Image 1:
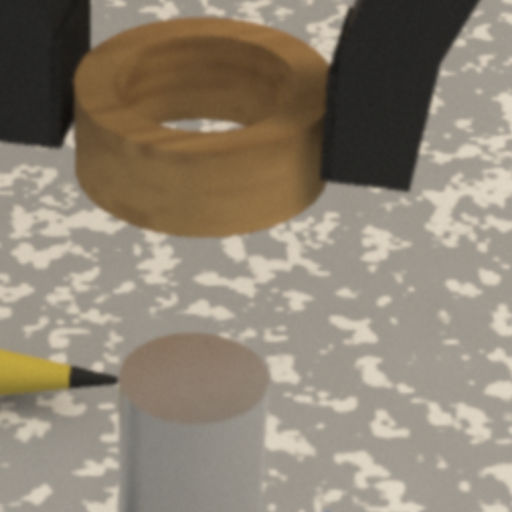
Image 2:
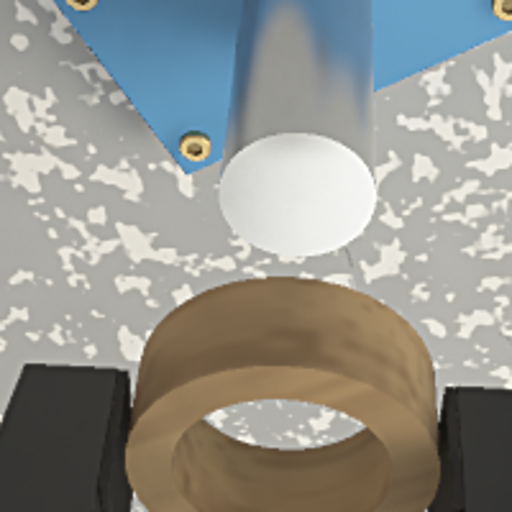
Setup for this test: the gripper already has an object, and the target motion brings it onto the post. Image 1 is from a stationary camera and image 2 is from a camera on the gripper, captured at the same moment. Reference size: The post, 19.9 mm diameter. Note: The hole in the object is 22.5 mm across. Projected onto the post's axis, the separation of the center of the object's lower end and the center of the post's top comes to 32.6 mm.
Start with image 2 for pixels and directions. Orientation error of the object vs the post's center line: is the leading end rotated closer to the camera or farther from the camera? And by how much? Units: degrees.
0°
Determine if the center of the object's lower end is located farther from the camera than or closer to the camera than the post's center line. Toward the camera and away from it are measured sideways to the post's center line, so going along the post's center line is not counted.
Closer
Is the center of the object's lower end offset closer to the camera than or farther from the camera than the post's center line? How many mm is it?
Closer, 1 mm
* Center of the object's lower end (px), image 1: [201, 167]
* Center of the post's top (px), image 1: [193, 377]
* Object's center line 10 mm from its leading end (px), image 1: [203, 98]
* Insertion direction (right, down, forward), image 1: [0.04, 0.78, 0.63]
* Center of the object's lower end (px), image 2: [286, 383]
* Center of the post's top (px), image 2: [296, 197]
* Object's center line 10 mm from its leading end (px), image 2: [282, 455]
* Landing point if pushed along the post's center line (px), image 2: [296, 191]
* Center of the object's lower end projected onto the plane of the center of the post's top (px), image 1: [194, 373]
